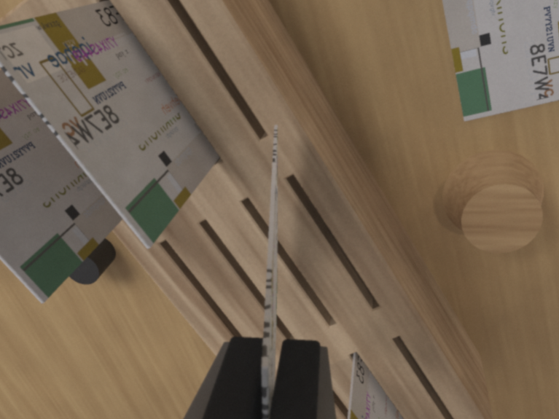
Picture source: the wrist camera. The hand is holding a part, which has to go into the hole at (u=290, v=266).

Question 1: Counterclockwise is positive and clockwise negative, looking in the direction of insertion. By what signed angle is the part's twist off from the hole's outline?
-34°
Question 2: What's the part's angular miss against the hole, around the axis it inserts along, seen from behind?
34 degrees clockwise
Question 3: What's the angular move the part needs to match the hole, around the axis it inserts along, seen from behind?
34 degrees counterclockwise
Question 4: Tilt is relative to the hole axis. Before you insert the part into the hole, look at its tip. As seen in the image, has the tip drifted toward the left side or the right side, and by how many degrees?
The left side, 11 degrees
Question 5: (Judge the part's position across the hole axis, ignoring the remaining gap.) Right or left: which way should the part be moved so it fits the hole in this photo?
right
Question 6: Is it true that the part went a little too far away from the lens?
No
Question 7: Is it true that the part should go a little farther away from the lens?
Yes
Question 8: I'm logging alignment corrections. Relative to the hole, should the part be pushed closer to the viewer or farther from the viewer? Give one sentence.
It should be pushed farther from the viewer.
